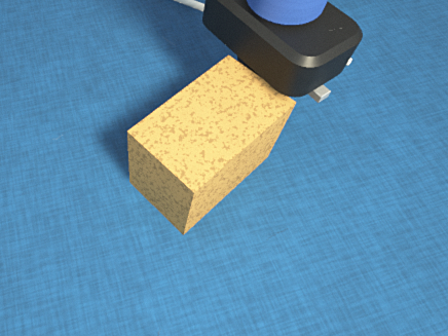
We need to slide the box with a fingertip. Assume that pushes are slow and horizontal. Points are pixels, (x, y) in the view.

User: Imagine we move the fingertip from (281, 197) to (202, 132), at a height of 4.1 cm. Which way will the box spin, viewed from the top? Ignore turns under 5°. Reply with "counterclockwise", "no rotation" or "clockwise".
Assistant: no rotation
